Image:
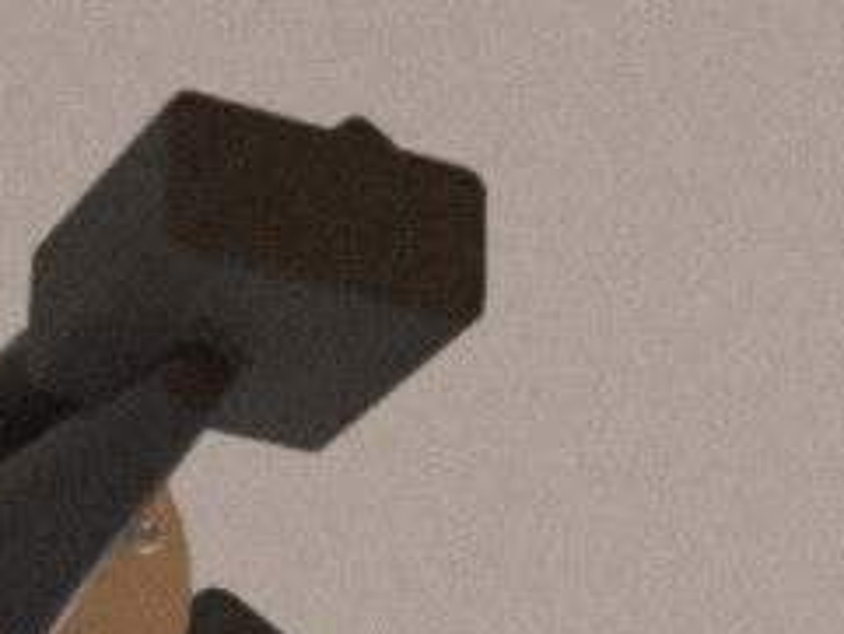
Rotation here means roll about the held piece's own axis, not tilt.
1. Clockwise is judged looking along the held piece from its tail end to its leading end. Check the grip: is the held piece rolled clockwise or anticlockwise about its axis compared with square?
clockwise

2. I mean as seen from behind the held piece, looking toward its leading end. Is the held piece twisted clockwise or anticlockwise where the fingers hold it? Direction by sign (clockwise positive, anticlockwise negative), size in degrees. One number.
30
